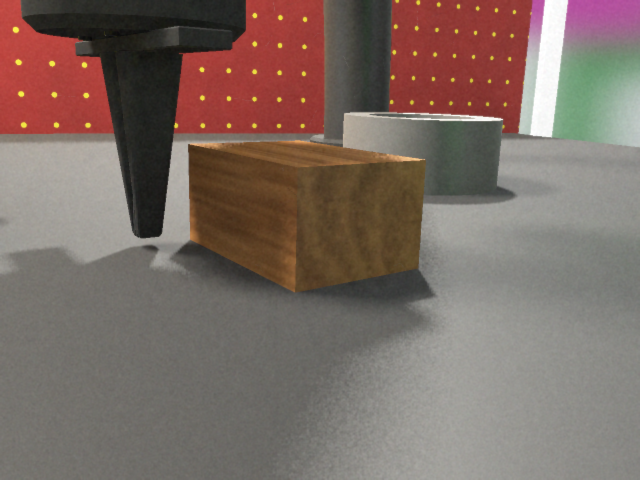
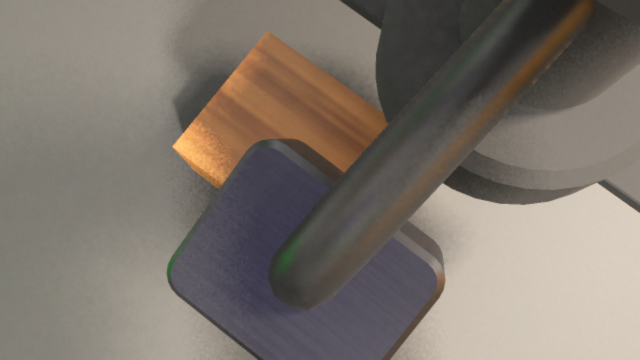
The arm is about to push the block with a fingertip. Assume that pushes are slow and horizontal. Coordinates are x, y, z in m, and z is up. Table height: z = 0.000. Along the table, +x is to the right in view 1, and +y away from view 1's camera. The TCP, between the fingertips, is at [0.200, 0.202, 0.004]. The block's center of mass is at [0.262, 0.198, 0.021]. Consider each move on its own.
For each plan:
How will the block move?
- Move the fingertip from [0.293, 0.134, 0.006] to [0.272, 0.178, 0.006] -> It slides along with almost no turn.
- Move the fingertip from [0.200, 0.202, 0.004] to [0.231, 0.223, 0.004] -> It slides, and turns clockwise by about 25° (seen from above).
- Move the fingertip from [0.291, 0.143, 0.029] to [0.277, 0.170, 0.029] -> It slides along with almost no turn.
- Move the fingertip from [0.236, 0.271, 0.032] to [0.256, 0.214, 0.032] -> It slides along with almost no turn.
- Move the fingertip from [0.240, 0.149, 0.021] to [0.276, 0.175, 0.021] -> It slides, and turns counterclockwise by about 30° (seen from above).
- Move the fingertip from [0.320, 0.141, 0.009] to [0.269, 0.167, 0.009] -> It slides, and turns clockwise by about 10° (seen from above).
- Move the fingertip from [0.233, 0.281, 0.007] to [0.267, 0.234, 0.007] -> It slides, and turns clockwise by about 15° (seen from above).
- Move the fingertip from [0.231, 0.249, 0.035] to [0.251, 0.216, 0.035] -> It slides along with almost no turn.
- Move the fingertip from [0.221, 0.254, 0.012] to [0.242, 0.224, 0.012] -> It slides along with almost no turn.
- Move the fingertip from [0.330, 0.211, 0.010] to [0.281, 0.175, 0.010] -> It slides, and turns clockwise by about 30° (seen from above).
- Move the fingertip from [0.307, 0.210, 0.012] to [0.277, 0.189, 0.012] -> It slides, and turns clockwise by about 15° (seen from above).
